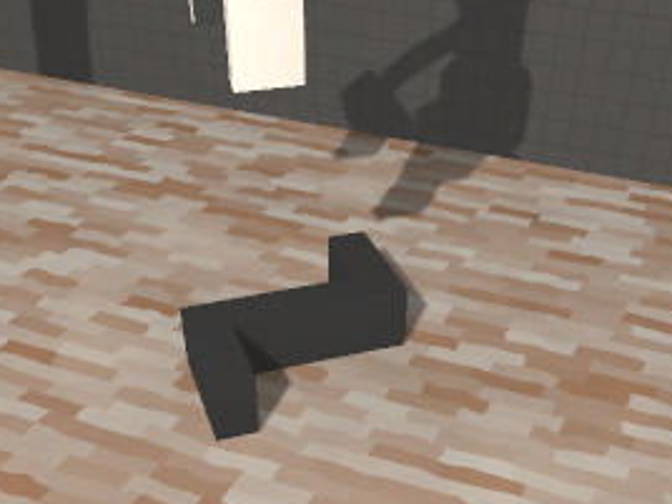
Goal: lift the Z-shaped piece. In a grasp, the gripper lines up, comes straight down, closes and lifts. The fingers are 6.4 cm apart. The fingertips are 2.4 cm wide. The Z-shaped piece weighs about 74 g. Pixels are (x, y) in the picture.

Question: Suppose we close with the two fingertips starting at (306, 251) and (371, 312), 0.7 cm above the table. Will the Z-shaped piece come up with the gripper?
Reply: No
